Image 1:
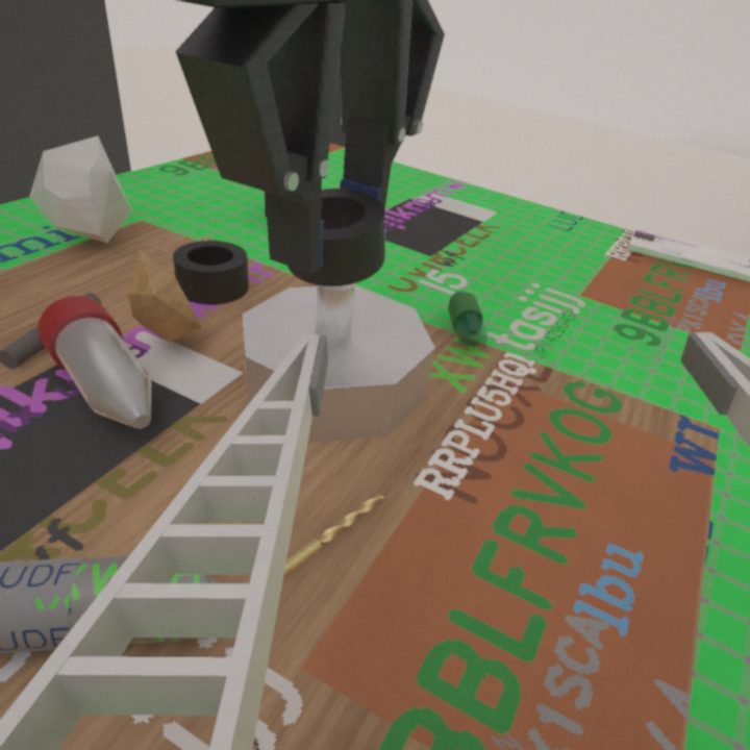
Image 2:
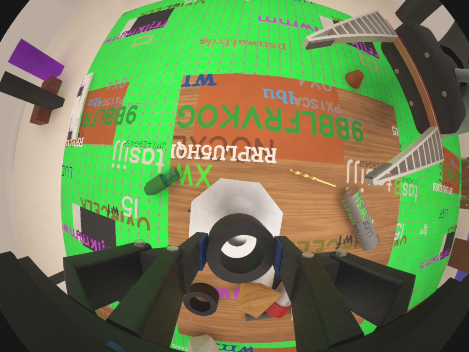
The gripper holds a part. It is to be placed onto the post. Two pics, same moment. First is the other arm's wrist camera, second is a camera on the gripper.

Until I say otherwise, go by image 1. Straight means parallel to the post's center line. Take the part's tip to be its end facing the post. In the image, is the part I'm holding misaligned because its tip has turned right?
Yes

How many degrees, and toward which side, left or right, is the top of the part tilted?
7 degrees, left

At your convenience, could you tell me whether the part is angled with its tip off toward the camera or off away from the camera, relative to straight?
Away

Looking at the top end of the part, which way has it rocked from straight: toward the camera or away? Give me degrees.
Toward the camera, 7°

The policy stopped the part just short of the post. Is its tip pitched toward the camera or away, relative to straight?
Its tip is pitched away from the camera.
